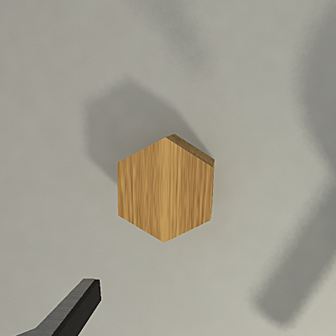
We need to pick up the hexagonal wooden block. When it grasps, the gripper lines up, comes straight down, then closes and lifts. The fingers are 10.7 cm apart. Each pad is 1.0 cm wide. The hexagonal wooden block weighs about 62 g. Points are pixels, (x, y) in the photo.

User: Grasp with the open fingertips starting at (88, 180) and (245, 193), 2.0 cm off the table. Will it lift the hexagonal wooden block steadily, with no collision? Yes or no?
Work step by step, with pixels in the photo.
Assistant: Way in: clear.
The fingers overlap it by 1.4 cm from their tips.
Width at the pads: 5.9 cm
Once gripped, the pads press on it head-on.
Weight: about 62 g
Center of mass: (169, 185), 0.0 cm horizontally from the middle of where it's gripped
The pads can hold that.
Answer: Yes
